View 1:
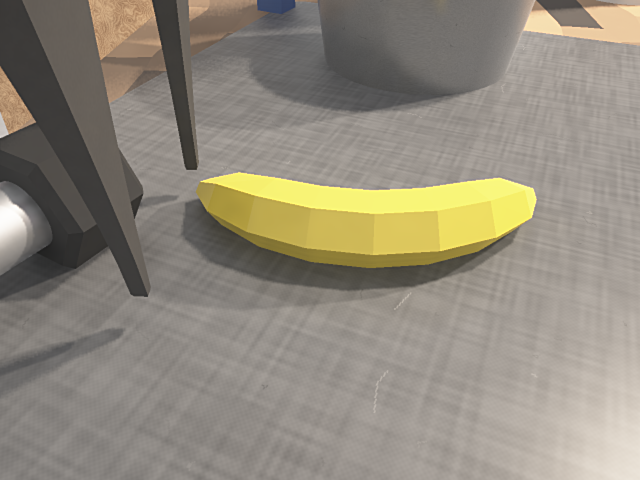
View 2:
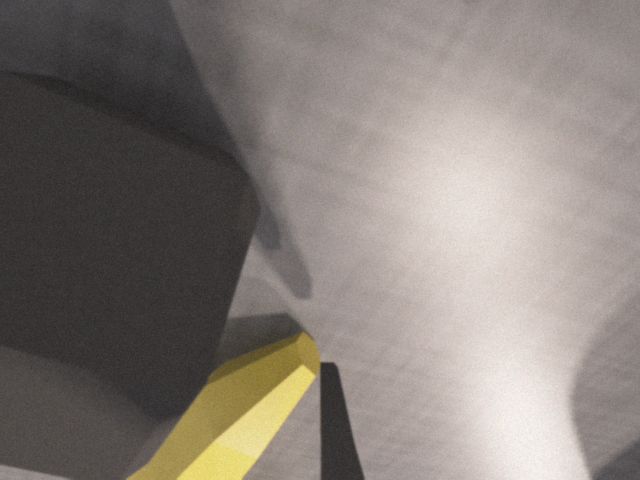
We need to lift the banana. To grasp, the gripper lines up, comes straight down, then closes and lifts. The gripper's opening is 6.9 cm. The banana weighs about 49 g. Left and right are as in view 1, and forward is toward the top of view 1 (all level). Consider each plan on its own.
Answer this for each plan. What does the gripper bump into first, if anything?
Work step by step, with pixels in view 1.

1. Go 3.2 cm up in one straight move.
Path of the gripper's tip: (170, 221) to (154, 139)
Height above the table: 1.1 cm to 4.3 cm
Nothing is in the way.
Answer: Nothing

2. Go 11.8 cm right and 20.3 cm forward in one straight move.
Path of the gripper's tip: (170, 221) to (420, 36)
Height above the table: 1.1 cm to 1.1 cm
After 4.0 cm, a finger hits the banana at (232, 221).
Answer: The banana

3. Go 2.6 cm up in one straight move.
Path of the gripper's tip: (170, 221) to (157, 155)
Height above the table: 1.1 cm to 3.8 cm
Nothing is in the way.
Answer: Nothing

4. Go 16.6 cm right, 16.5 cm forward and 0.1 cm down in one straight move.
Path of the gripper's tip: (170, 221) to (511, 59)
Height above the table: 1.1 cm to 1.1 cm
After 4.0 cm, a finger hits the banana at (254, 233).
Answer: The banana
